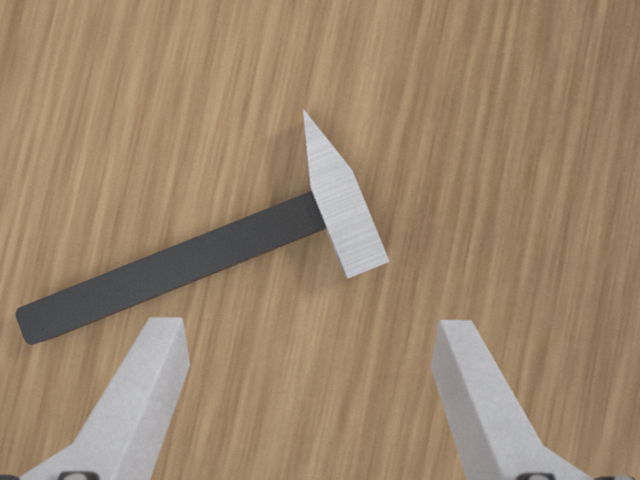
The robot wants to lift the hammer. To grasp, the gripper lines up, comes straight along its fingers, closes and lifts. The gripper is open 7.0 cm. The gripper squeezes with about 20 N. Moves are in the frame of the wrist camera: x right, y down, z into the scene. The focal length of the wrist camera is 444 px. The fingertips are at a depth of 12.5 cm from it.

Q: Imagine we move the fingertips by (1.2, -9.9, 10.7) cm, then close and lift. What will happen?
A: The fingers miss it, and close on air.

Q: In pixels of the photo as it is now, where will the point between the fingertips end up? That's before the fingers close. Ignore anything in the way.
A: (338, 106)

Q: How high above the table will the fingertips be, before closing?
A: 3.2 cm

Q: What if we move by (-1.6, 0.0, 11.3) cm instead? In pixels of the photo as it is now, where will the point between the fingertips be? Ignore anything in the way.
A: (284, 294)

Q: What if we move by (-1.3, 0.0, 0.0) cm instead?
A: (265, 343)
